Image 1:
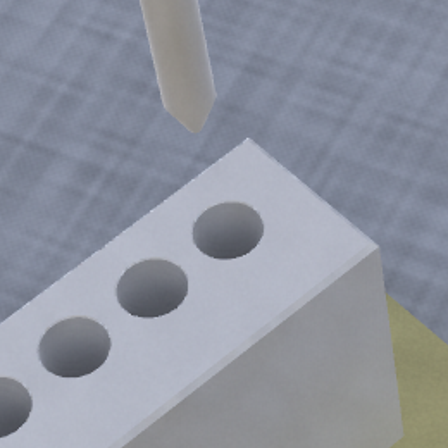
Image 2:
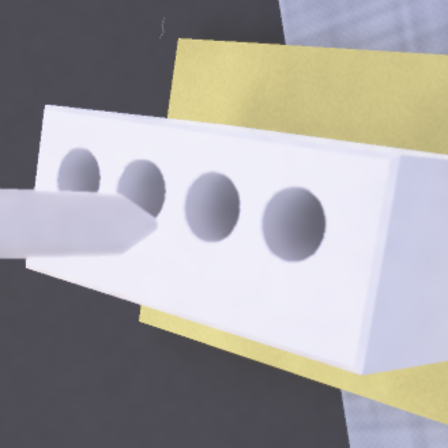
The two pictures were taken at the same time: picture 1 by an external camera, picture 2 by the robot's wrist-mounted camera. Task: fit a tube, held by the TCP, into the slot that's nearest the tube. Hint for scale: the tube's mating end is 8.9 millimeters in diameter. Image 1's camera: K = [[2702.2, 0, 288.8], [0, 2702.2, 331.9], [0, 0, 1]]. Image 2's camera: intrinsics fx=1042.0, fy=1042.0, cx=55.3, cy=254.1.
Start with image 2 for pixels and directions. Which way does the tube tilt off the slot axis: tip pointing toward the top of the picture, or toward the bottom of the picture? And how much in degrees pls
0.0 degrees
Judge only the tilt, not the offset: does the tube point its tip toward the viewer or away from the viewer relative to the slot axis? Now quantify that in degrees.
0.0 degrees
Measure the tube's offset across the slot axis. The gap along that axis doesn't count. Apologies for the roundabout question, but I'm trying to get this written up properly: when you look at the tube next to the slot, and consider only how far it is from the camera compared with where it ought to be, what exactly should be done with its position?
Move it closer to the camera
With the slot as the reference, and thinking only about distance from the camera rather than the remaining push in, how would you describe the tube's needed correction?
Closer to the camera
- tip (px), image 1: (195, 127)
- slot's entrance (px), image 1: (227, 229)
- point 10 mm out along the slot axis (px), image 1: (220, 194)
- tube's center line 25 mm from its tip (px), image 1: (174, 28)
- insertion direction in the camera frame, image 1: [0.10, 0.57, 0.81]
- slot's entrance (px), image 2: (292, 224)
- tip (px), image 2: (152, 225)
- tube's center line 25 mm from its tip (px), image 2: (23, 223)
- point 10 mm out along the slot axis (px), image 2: (255, 224)
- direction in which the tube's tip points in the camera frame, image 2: [0.74, -0.01, 0.68]
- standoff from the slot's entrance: 31.4 mm
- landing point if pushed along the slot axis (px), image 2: (278, 226)
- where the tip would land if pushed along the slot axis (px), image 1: (219, 240)
